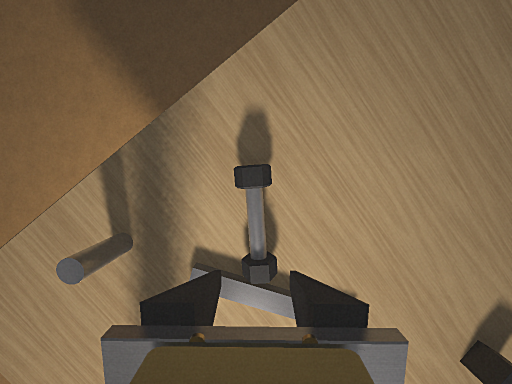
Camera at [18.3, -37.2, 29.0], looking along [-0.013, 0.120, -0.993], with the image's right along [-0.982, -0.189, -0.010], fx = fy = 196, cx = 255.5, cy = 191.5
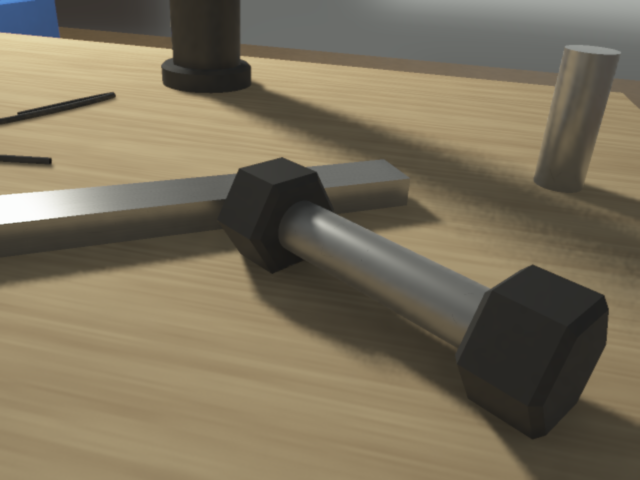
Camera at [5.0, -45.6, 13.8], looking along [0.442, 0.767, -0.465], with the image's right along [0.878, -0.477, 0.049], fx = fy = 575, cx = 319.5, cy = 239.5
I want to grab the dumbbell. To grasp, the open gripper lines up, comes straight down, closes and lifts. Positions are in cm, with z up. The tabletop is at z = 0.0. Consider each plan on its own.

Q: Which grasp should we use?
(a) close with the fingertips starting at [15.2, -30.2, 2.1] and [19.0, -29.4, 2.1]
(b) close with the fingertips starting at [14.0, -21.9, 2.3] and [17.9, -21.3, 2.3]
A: (a)

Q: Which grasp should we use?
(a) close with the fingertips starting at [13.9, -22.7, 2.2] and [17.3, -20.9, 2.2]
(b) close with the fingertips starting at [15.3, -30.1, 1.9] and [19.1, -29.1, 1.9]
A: (b)

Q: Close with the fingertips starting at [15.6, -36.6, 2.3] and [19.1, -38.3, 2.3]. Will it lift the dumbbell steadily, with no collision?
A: No
